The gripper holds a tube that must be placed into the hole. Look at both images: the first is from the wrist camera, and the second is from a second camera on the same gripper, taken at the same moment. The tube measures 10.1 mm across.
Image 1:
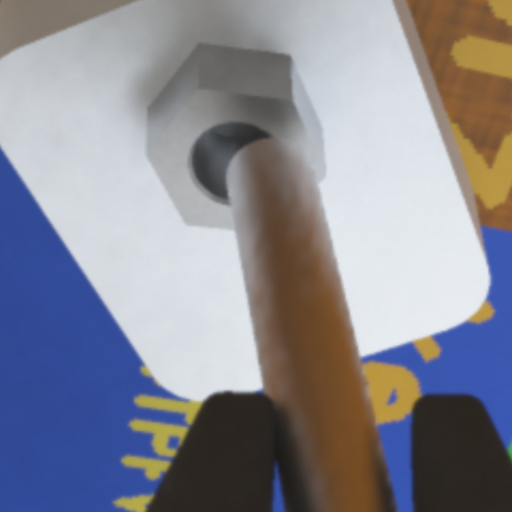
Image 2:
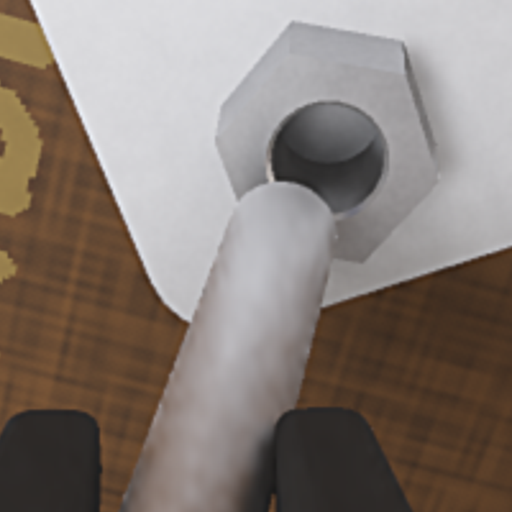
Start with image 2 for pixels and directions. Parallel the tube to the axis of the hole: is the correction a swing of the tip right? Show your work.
Tip at (282, 234)
30 mm back along its center line: (233, 389)
If it were straight, that would be at (270, 390)
The difference has a component of 37.3 px left
At about 12.72 px/mm, that's 37.3 / 12.72 = 2.9 mm
Its rear end leans asin(2.9 / 30) = 6° that way, so its tip points right
So: no

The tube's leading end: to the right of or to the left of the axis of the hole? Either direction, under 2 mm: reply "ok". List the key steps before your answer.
Tip at (282, 234), hole at (327, 162)
Gap along the axis ≈ 8.0 mm
Pushed straight in, it lands at (285, 200)
Its miss has a component of 40.0 px left
Scale that way ≈ 10.56 px/mm
Offset = 40.0 / 10.56 = 3.8 mm
So: left

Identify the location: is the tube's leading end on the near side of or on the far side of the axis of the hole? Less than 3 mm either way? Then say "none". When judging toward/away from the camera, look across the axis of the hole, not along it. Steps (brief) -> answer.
Image 2: tip at (282, 234), hole at (327, 162)
Image 1: tip at (270, 177), hole at (237, 165)
Let g be the gap along the axis, d the offset away from image 2's camera, and s the offset to the right in image 2
s ≈ -3.8 mm
In image 2 it looks 6.4 mm out along the axis: 0.36 g + 0.93 d + 0.03 s = 6.4
In image 1 it looks 1.3 mm out along the axis: 0.57 g - 0.82 d + 0.01 s = 1.3
Solving: g = 8.0 mm, d = 3.9 mm
So: far side

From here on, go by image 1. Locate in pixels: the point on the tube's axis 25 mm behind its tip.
(301, 323)

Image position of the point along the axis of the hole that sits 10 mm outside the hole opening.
(238, 217)

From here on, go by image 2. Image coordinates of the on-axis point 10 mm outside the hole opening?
(326, 204)

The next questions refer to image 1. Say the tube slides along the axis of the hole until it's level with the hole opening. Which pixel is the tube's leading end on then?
(268, 136)
